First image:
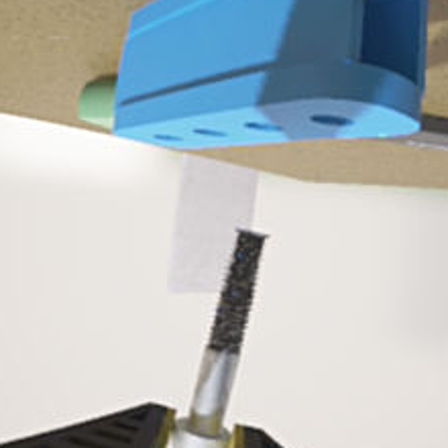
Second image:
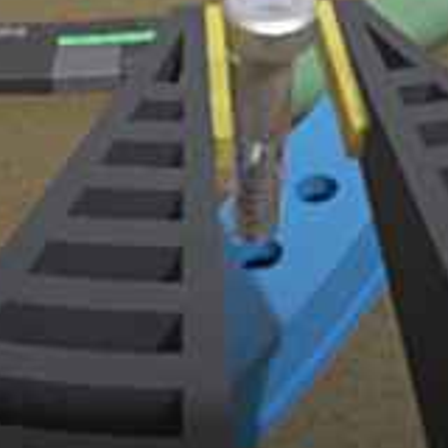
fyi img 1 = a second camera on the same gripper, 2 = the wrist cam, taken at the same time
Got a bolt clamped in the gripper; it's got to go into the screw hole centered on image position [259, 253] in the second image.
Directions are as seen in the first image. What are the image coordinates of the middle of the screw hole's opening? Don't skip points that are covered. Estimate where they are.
(263, 127)

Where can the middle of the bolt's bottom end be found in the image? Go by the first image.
(252, 231)

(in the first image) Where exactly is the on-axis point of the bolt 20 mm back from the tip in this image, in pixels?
(229, 326)

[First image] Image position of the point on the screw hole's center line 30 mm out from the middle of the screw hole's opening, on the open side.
(247, 258)

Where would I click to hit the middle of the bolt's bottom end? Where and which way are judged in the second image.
(253, 227)

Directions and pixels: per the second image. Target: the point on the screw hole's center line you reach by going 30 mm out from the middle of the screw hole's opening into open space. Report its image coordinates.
(245, 155)

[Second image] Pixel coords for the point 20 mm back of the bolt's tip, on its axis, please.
(260, 149)

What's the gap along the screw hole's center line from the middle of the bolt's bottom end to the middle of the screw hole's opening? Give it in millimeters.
23.8 mm

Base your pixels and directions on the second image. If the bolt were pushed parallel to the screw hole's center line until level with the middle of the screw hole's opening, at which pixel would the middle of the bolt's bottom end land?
(263, 300)

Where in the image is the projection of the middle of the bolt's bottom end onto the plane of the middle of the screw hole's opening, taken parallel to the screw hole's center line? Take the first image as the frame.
(266, 116)

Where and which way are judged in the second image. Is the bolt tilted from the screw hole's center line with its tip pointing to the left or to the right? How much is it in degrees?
7° left

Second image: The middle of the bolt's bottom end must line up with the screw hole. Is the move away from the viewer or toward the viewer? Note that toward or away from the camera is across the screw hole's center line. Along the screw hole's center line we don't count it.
Away

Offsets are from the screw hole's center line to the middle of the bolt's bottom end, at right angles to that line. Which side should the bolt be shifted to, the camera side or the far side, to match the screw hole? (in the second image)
The far side, 12.2 mm.

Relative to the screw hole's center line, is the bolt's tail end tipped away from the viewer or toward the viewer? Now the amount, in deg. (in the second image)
1° toward

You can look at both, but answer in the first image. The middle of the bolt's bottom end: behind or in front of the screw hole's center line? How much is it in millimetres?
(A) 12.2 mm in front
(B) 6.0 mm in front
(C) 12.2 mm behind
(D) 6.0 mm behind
A
